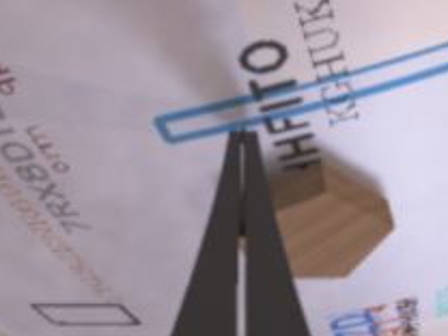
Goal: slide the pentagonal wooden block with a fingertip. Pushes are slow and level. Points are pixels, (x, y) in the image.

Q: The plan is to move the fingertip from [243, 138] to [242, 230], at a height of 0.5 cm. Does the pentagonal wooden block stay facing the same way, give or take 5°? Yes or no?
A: No
